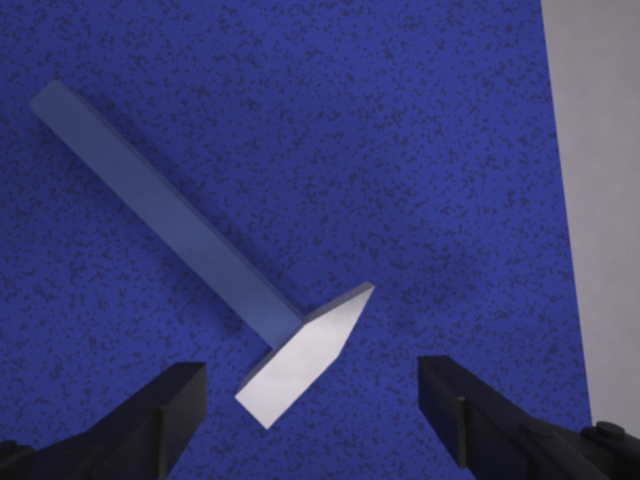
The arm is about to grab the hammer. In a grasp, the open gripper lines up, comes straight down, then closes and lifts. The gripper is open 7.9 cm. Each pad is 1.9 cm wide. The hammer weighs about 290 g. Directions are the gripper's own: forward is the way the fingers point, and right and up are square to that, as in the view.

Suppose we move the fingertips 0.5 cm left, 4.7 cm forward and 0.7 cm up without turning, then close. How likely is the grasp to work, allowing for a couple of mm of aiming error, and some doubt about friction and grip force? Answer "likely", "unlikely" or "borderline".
borderline

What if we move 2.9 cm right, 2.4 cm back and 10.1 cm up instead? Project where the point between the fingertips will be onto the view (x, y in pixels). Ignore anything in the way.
[401, 88]
